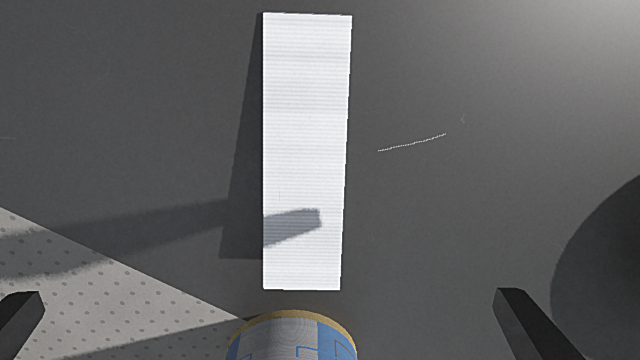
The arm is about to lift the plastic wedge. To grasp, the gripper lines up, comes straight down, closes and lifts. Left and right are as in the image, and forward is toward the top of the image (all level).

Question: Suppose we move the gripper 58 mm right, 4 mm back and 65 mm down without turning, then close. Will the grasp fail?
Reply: Yes

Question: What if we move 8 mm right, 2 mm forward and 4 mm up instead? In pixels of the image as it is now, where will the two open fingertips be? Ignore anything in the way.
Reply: (63, 308) and (535, 304)

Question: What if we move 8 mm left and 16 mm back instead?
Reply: (27, 349) and (453, 344)

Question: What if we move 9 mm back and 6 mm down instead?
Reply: (66, 309) and (478, 306)

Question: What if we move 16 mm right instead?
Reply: (108, 299) and (558, 296)
